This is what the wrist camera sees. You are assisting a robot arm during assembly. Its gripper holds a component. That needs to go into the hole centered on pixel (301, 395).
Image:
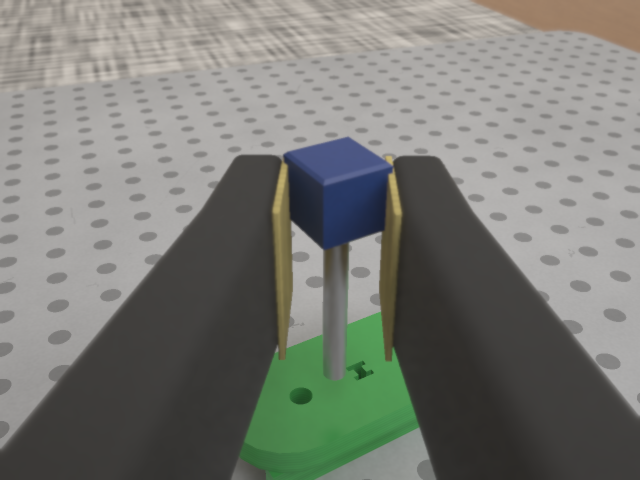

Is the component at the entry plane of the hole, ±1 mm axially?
no
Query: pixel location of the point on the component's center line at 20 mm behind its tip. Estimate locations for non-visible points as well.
(335, 278)
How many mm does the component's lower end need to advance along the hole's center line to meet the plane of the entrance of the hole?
8.2 mm
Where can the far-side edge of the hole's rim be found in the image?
(301, 387)
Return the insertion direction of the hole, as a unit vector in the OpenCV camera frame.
[0.00, 0.85, 0.53]
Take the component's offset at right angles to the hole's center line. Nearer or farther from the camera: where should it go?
farther
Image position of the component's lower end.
(334, 372)
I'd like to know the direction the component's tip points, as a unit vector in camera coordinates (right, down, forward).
[0.00, 0.84, 0.54]
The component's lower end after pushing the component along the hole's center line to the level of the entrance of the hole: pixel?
(334, 405)
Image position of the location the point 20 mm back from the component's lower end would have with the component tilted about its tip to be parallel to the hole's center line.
(335, 277)
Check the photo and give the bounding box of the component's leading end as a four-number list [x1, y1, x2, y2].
[322, 363, 346, 380]
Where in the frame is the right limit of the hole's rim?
(312, 395)
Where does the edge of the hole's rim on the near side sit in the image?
(300, 404)
